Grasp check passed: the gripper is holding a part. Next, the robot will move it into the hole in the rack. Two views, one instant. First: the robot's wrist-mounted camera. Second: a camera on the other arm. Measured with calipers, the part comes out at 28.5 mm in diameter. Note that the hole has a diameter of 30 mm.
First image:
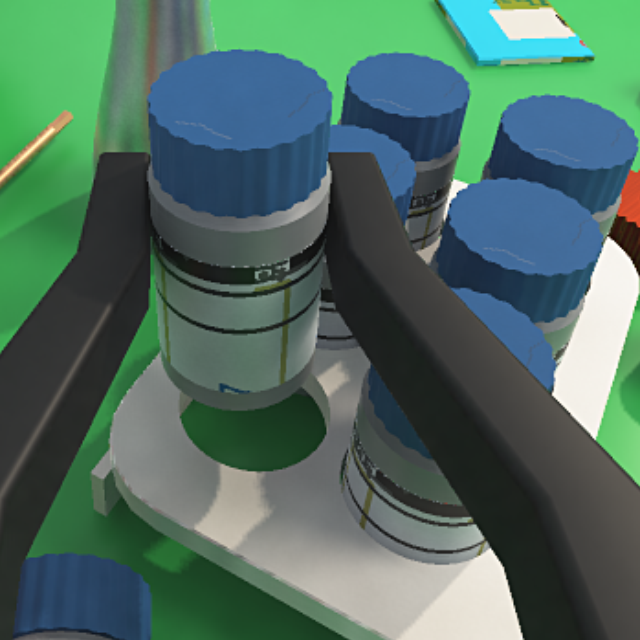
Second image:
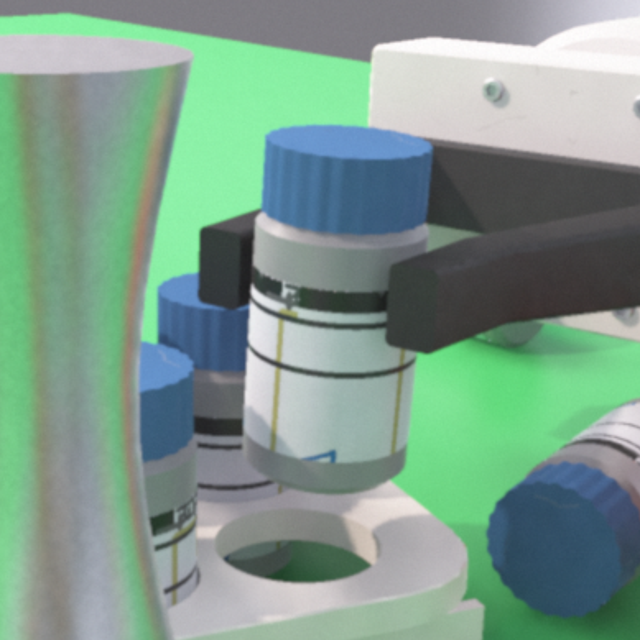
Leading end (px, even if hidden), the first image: [237, 355]
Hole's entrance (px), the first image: [254, 406]
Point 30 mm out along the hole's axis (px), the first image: [263, 300]
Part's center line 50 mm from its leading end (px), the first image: [239, 136]
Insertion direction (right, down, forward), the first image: [0.00, 0.78, 0.63]
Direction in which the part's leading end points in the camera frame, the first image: [0.04, 0.78, 0.63]
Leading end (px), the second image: [323, 464]
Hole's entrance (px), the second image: [297, 544]
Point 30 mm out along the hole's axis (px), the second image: [303, 386]
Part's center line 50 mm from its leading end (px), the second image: [345, 184]
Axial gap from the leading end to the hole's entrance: 16.3 mm
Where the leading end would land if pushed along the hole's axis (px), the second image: [319, 548]
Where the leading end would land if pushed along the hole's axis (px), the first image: [233, 409]

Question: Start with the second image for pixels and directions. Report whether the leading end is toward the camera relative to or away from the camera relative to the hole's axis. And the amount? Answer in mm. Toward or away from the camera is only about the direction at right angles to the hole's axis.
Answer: Toward, 1.5 mm

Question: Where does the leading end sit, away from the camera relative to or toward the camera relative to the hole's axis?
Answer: Toward

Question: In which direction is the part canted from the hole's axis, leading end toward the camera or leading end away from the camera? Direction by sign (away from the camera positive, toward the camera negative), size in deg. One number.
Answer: +1.2

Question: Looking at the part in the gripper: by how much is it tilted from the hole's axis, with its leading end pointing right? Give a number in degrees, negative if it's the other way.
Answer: -2.0
